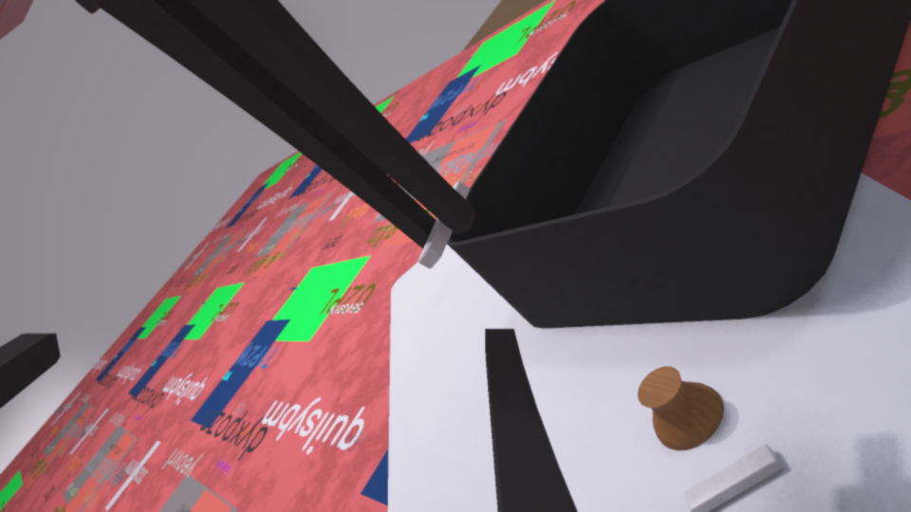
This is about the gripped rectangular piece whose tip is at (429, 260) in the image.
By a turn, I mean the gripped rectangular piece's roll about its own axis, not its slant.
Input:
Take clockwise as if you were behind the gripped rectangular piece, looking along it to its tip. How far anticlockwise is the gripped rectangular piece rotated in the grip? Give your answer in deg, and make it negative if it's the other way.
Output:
-18
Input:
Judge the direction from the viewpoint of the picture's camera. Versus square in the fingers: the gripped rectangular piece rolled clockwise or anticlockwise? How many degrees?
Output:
18° anticlockwise
